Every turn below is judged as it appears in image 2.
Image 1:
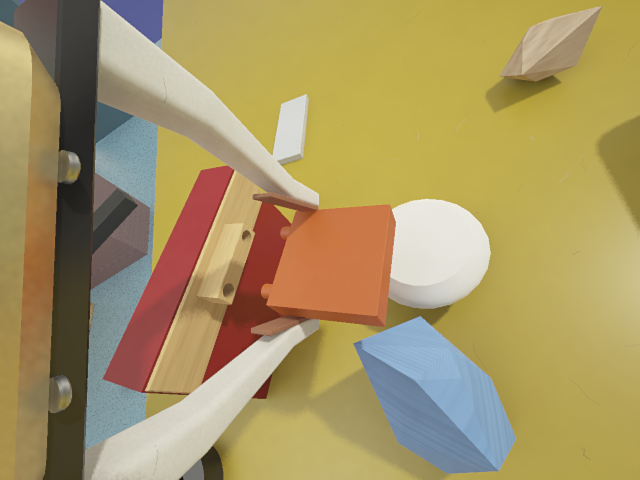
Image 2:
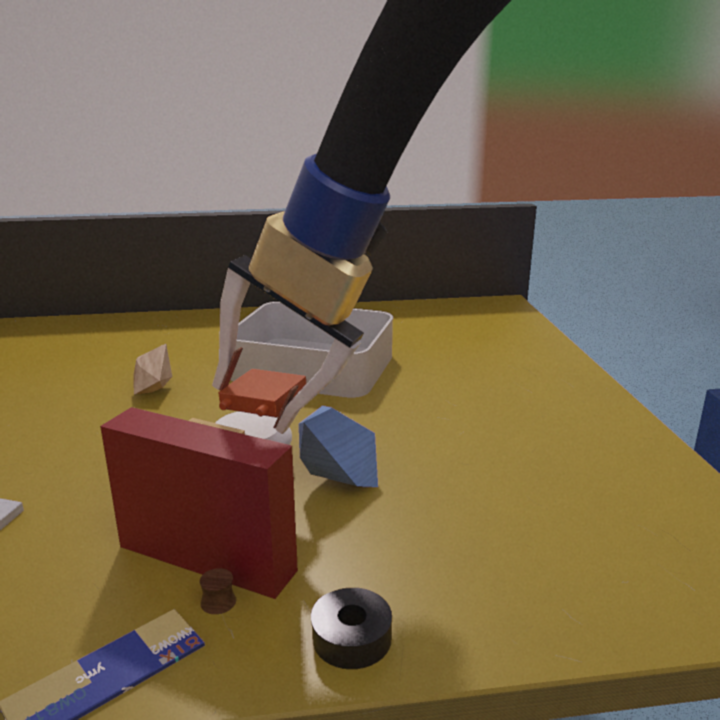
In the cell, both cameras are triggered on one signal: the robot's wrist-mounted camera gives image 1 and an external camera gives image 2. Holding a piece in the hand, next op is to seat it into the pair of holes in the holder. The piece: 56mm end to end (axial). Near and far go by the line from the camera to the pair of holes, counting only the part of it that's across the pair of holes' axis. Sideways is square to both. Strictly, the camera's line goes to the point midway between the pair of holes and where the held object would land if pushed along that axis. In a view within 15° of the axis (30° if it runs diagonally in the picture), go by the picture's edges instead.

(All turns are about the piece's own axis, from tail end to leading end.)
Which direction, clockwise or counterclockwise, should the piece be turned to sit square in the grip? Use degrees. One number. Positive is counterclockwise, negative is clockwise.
-29

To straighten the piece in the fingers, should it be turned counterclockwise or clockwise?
Clockwise
